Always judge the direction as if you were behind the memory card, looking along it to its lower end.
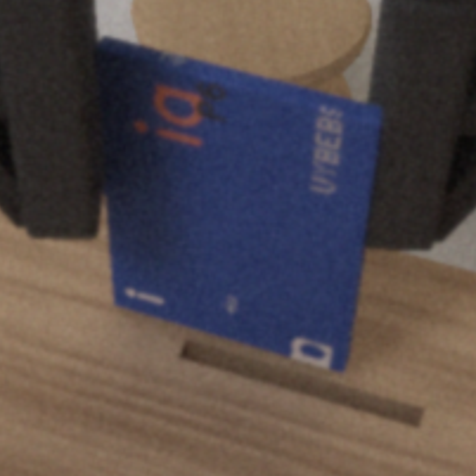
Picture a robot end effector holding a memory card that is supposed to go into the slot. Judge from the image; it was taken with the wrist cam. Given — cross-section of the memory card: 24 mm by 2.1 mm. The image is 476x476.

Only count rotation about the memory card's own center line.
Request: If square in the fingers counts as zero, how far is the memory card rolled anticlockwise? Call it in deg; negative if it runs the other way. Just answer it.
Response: -18.9
